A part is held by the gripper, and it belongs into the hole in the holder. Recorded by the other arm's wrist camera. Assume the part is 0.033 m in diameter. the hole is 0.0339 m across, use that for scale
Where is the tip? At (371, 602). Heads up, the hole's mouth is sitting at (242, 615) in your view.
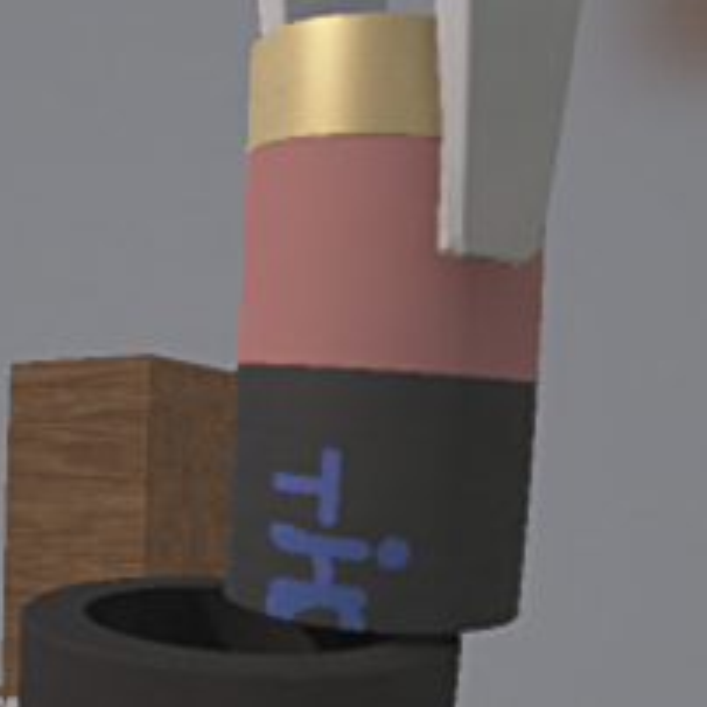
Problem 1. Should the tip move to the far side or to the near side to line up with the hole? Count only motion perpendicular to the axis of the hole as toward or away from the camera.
near side

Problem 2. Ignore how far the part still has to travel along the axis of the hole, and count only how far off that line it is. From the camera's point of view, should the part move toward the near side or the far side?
Toward the near side.

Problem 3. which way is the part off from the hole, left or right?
right

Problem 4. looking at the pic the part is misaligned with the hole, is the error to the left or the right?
to the right
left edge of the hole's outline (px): (87, 603)
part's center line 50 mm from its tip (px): (397, 152)
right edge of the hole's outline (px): (400, 626)
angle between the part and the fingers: 0°
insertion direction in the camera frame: [-0.05, 0.99, 0.13]
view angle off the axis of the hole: 78°
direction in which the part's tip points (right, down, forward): [-0.05, 0.99, 0.13]
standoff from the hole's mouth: 1.2 mm
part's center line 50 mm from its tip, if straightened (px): (397, 152)
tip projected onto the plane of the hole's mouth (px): (370, 613)
